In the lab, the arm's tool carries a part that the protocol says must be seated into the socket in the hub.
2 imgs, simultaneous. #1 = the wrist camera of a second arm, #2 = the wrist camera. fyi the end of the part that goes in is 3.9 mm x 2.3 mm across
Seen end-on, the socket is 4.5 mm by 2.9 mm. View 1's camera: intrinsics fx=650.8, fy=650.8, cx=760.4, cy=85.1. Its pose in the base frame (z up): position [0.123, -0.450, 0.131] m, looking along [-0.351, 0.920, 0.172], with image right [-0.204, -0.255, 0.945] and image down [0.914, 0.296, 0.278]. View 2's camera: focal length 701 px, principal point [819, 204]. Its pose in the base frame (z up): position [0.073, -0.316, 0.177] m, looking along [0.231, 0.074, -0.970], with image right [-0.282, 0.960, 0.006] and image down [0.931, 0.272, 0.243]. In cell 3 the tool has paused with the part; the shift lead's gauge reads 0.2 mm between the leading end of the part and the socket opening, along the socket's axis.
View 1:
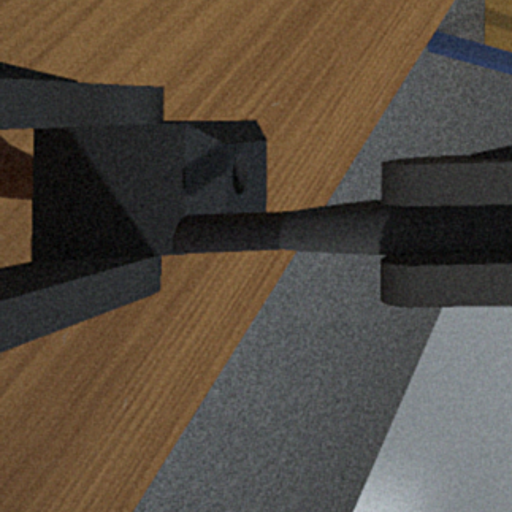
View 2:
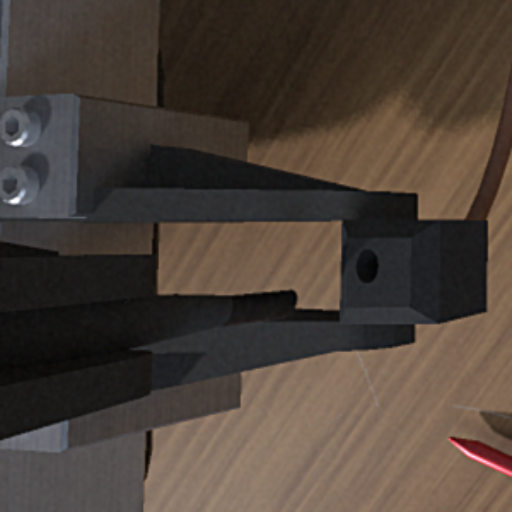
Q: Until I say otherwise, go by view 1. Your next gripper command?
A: Tilt the part's rear end 3 degrees farther from the camera, pivoting on its tip. Twist it 26 degrees counterclockwise, as seen from its rear end. Move the part 6 mm up in the image and 9 mm farther from the camera. Then slide it straight in.
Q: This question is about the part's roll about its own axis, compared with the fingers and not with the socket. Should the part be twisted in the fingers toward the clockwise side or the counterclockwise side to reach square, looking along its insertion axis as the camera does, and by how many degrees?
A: the counterclockwise side, 26 degrees
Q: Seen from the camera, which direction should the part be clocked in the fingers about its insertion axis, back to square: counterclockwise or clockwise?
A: counterclockwise
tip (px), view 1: [181, 234]
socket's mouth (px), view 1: [239, 175]
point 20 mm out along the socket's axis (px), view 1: [429, 170]
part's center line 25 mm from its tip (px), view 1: [449, 223]
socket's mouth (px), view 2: [367, 266]
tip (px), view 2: [287, 303]
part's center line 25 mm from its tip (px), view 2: [72, 329]
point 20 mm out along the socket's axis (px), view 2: [240, 276]
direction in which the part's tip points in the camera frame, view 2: [0.04, 0.05, 1.00]
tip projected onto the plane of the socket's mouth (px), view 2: [288, 303]
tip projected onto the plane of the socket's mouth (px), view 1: [179, 234]
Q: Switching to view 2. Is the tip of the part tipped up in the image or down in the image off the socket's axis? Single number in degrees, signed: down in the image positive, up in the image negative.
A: +1
